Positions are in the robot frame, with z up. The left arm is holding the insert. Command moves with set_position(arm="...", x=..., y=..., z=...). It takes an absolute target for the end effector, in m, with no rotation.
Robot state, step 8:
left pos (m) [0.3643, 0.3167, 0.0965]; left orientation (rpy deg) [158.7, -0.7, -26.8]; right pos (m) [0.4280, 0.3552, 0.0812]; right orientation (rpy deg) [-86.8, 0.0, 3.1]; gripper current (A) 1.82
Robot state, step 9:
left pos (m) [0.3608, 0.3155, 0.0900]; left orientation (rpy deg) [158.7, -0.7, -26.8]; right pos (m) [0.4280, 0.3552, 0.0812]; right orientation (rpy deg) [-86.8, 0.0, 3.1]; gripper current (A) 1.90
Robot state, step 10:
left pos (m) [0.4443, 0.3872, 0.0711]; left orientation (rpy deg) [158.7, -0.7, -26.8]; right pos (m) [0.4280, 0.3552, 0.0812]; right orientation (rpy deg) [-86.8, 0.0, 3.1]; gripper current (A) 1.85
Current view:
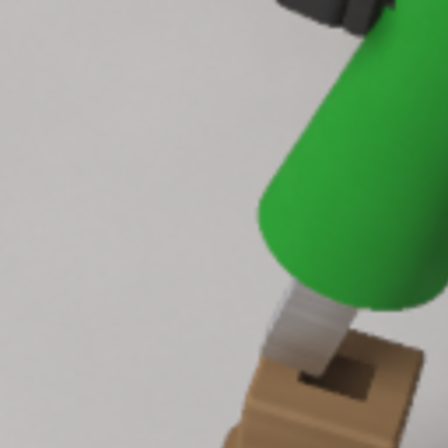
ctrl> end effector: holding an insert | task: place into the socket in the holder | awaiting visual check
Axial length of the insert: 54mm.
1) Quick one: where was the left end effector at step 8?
[0.3643, 0.3167, 0.0965]
